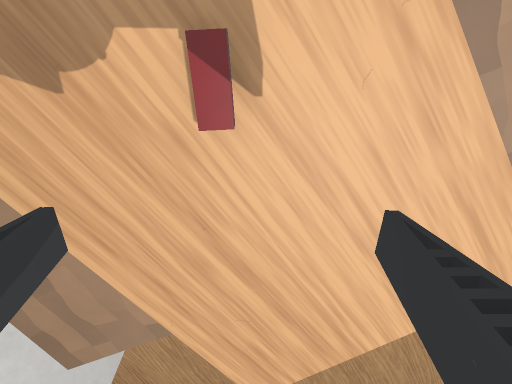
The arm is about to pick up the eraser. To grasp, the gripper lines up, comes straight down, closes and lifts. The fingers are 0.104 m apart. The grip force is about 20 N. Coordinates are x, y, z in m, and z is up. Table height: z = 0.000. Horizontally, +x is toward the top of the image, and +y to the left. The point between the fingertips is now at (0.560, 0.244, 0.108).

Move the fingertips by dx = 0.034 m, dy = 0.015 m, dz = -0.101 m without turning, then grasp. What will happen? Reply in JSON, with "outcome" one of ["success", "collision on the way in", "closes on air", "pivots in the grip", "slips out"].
{"outcome": "success"}

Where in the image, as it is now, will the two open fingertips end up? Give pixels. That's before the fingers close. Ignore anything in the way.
(116, 80) and (299, 82)

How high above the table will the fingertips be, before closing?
0.007 m
